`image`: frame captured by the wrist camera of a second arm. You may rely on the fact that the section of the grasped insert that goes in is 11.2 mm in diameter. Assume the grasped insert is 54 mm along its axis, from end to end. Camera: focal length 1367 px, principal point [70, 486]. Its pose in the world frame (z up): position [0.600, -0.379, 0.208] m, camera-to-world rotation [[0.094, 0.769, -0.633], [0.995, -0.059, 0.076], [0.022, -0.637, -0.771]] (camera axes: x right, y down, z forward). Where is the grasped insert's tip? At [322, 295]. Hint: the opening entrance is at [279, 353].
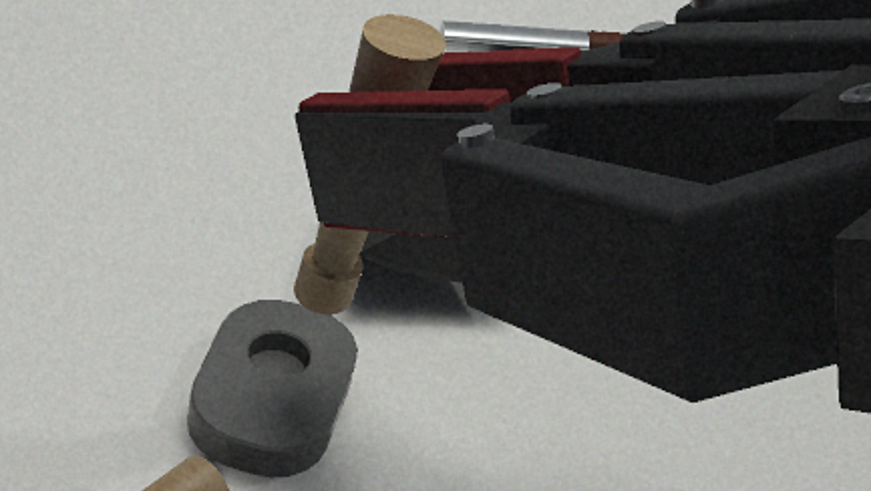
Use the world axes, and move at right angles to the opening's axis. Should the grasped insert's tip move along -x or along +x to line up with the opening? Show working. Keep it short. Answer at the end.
Move right ≈ -5.9 mm, along [0.33, 0.94, 0.00]
Move farther from the camera ≈ 8.2 mm, along [-0.94, 0.33, 0.00]
x: -5.9 × 0.33 + 8.2 × -0.94 = -9.7 mm
So: -x
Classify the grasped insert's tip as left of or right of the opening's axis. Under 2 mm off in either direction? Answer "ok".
right
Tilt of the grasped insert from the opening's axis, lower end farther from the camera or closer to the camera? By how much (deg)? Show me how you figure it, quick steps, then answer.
If it were straight, the grasped insert would be seen about 49° from end-on
It's seen about 52° from end-on
Its rear end leans 52 - 49 = 3° farther from the camera, so its lower end points closer to the camera
So: closer, 3°
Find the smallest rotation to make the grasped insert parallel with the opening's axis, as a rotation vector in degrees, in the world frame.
[5, 1, 0]
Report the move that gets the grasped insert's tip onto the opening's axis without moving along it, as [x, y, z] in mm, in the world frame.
[-9.7, -2.8, 0.0]
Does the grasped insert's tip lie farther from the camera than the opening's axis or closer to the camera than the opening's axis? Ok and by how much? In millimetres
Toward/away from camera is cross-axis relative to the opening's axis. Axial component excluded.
closer, 8.2 mm
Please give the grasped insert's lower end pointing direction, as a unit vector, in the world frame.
[0.03, -0.09, -1.00]
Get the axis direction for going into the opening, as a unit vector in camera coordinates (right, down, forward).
[-0.02, 0.64, 0.77]
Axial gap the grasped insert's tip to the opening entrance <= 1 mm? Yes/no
no
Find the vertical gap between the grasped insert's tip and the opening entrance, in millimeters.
24.6 mm
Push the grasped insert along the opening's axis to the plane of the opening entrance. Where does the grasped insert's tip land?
[302, 386]
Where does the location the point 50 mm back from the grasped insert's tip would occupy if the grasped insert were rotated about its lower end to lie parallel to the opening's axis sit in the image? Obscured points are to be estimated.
[373, 63]
